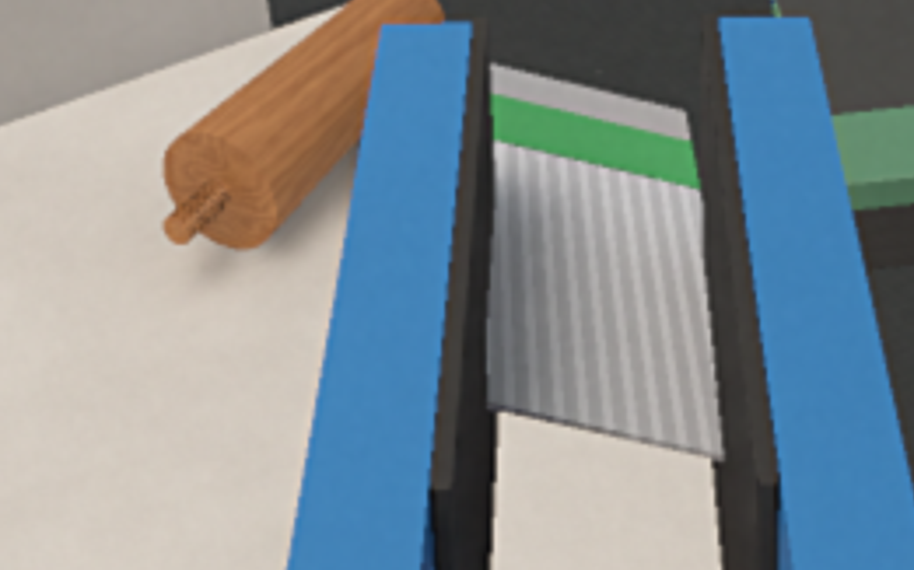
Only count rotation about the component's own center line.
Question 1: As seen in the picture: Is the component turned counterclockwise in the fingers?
no
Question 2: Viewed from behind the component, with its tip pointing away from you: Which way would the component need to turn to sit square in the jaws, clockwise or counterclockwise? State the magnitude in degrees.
18° counterclockwise
